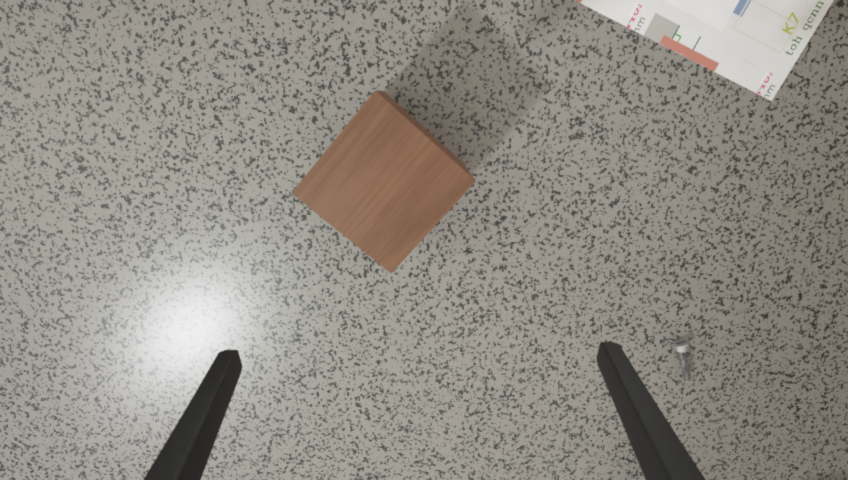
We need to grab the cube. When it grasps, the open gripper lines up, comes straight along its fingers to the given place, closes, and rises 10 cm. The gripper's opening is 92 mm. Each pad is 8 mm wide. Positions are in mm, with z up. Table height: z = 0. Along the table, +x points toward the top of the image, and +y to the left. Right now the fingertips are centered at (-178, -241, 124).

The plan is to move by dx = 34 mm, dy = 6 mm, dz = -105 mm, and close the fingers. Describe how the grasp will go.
It's held firmly, and lifts cleanly.

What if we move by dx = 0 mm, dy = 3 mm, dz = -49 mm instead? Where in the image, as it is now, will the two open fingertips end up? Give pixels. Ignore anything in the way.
(280, 285) and (540, 280)

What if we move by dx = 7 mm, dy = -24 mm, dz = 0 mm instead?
(333, 331) and (695, 324)
